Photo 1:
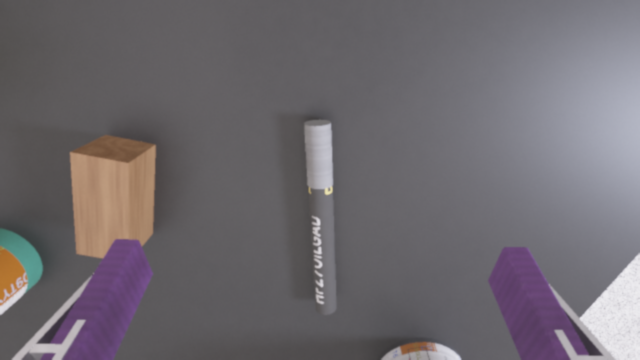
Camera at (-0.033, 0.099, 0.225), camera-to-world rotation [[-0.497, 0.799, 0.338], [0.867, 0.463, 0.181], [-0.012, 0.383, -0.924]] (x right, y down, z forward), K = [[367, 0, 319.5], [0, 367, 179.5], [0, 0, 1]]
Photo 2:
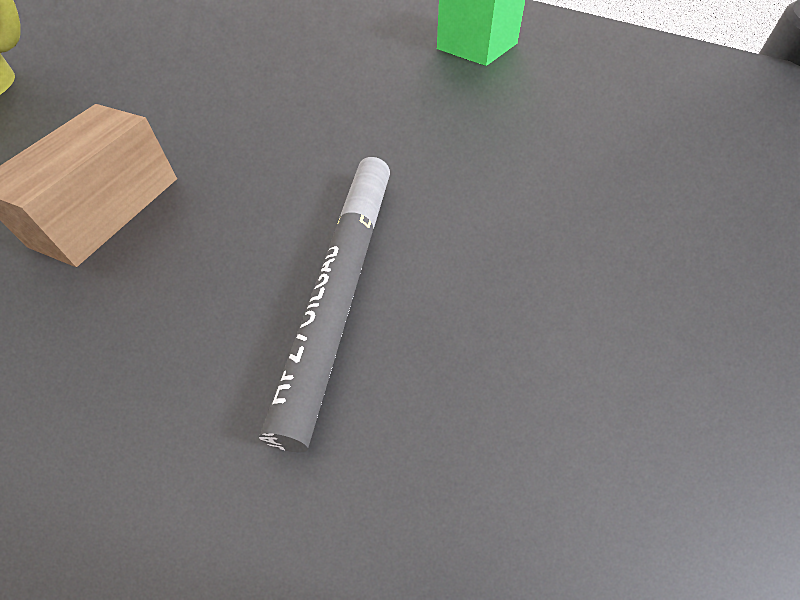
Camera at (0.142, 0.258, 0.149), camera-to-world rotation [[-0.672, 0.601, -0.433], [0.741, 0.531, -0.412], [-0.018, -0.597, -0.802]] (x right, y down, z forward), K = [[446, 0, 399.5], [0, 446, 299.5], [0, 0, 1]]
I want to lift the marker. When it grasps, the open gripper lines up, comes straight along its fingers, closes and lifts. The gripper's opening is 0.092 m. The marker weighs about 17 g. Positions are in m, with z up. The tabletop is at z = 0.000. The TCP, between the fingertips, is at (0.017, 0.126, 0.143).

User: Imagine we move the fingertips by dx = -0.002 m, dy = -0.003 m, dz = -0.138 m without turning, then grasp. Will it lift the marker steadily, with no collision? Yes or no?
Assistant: Yes
